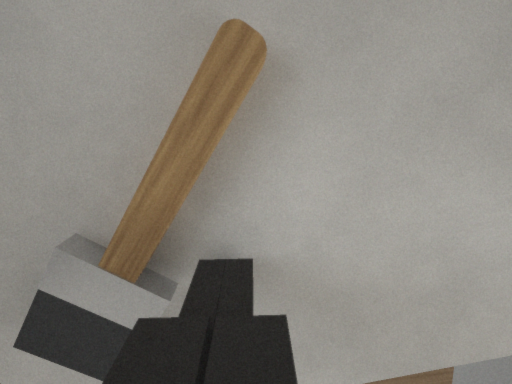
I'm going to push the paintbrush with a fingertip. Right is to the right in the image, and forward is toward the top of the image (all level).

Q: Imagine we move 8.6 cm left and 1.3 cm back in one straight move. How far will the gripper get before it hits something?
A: About 1.5 cm
